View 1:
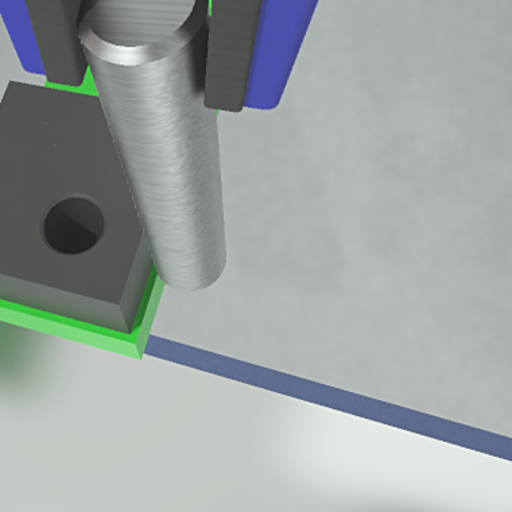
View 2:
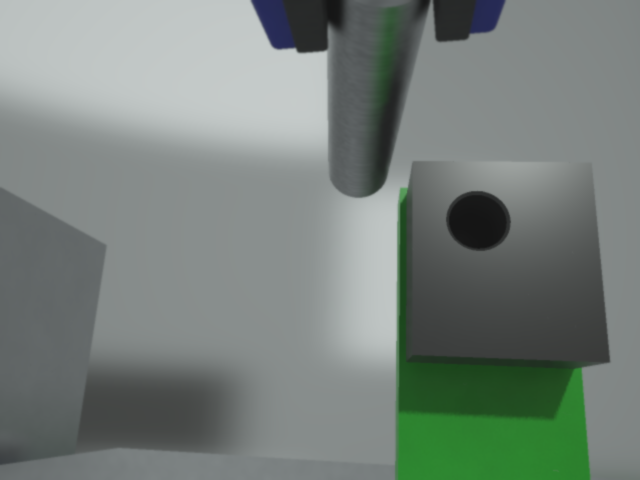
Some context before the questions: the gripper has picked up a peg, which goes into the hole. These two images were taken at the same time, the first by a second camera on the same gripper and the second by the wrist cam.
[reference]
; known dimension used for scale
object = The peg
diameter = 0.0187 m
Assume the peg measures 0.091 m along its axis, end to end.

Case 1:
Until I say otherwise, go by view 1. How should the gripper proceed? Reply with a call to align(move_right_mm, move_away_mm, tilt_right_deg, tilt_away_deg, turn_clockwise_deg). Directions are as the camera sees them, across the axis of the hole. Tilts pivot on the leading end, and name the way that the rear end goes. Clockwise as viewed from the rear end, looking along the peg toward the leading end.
align(-29.5, 28.7, 3, -2, 0)
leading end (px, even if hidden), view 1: [190, 260]
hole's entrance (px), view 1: [72, 223]
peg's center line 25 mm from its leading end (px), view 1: [182, 217]
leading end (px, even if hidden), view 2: [358, 171]
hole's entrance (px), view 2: [478, 220]
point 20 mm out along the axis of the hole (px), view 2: [490, 199]
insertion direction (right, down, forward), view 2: [0.08, 0.28, 0.96]
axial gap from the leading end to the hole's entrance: 17.4 mm
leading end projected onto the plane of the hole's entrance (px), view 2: [358, 191]
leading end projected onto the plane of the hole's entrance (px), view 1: [191, 283]
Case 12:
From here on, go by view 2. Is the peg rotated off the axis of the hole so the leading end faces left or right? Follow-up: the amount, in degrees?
left, 3°
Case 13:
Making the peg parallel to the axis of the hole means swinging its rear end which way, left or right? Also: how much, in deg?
left, 3°
